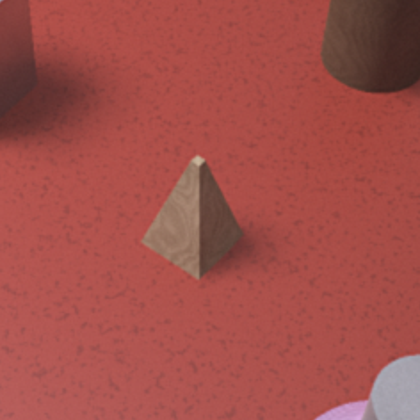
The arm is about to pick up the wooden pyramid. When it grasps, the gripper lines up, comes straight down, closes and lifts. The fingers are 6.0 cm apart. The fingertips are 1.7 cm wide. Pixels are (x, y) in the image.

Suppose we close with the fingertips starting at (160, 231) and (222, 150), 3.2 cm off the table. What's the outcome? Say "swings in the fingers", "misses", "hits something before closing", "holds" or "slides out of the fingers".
holds
